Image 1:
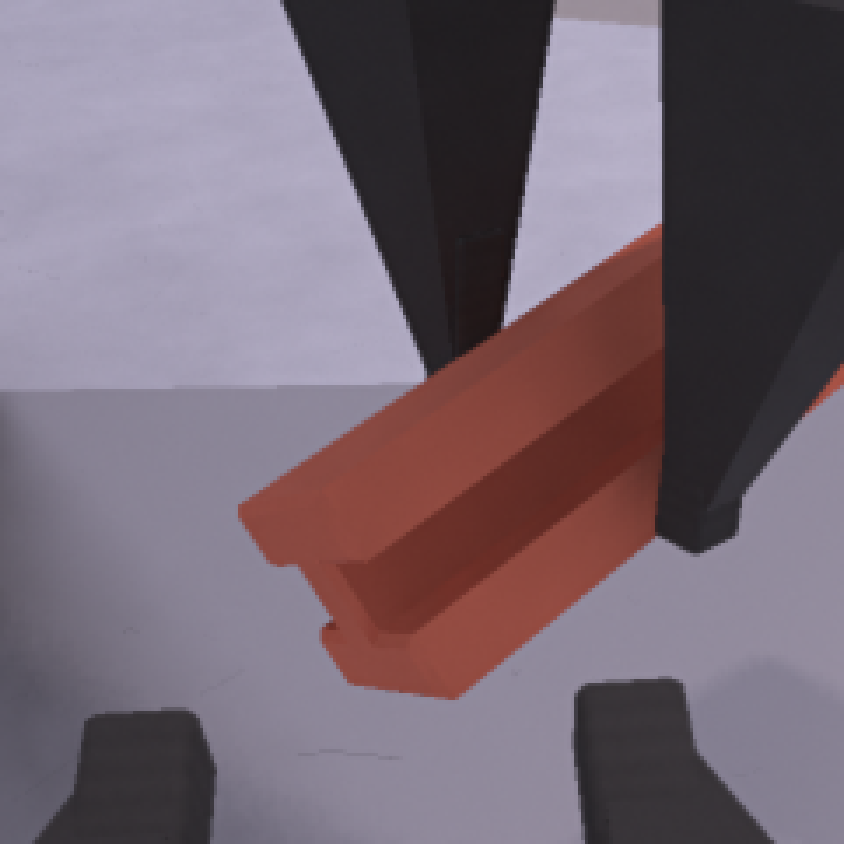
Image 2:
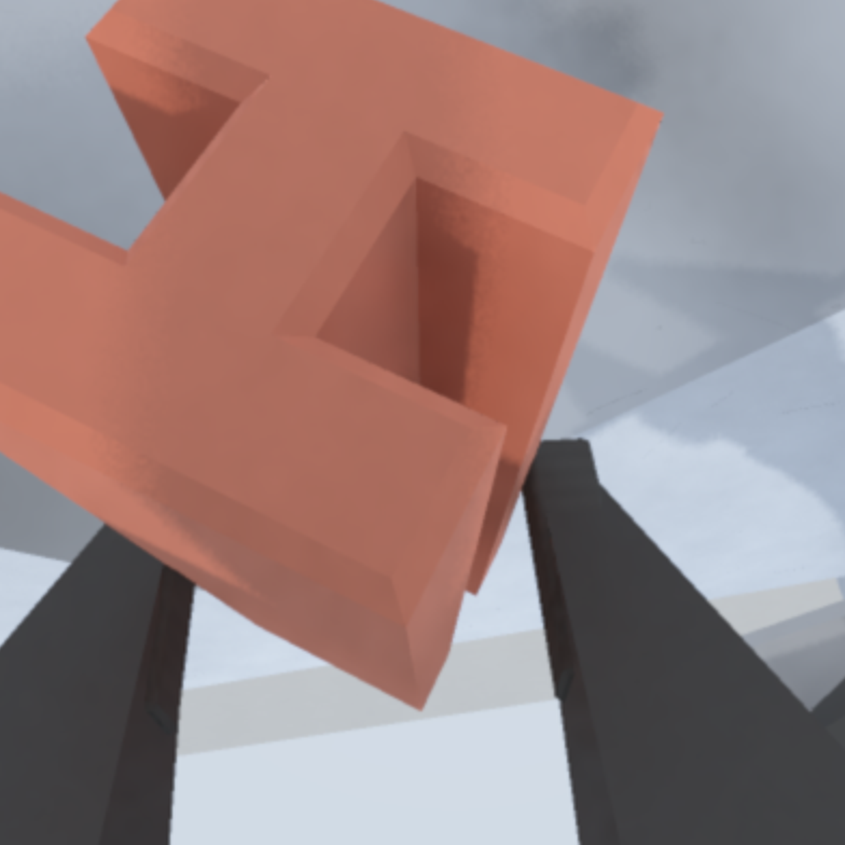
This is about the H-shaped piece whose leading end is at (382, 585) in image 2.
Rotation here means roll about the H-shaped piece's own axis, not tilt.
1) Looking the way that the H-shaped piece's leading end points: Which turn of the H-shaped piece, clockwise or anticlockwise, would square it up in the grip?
Anticlockwise
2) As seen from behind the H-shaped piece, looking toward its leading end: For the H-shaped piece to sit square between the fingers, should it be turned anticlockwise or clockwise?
Anticlockwise
